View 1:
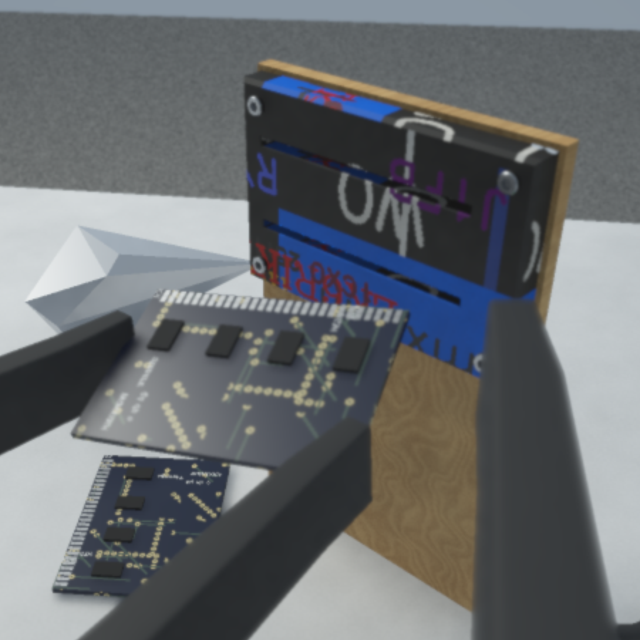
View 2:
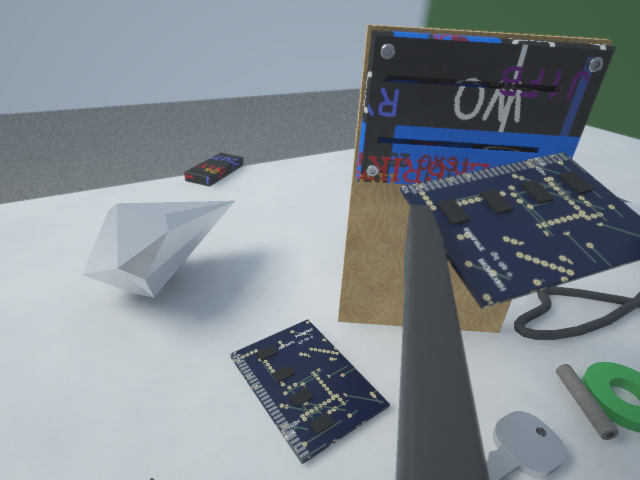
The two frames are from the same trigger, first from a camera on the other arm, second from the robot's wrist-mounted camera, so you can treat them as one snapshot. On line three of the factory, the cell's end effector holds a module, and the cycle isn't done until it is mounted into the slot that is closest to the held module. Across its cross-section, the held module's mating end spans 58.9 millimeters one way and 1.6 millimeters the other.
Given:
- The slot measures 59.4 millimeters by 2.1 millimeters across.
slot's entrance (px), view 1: (353, 260)
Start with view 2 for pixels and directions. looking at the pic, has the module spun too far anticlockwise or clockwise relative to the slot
anticlockwise
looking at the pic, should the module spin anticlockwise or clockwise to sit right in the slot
clockwise
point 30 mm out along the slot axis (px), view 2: (483, 176)
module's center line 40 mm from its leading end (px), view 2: (577, 267)
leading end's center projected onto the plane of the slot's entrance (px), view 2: (462, 142)
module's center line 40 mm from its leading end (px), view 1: (206, 446)
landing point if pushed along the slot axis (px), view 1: (357, 257)
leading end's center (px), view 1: (277, 301)
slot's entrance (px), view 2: (458, 145)
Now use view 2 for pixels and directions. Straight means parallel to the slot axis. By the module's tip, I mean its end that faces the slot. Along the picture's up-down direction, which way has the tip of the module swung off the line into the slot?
Upward
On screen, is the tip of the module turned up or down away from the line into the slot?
up
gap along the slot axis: 27 mm
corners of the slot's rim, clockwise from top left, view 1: (264, 220), (458, 298), (457, 306), (264, 227)
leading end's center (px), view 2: (485, 170)
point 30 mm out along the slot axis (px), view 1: (264, 308)
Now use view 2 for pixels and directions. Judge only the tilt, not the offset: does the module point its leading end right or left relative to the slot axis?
left
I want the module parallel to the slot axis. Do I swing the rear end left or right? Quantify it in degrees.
left, 21 deg
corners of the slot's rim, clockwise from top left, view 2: (380, 137), (539, 147), (537, 153), (379, 142)
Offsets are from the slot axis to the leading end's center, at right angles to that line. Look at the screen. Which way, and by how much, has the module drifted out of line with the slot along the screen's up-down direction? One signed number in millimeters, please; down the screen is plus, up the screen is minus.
-1 mm
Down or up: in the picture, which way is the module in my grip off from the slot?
up
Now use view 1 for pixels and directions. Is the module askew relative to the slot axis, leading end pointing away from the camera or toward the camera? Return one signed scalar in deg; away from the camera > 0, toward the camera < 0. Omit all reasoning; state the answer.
+7
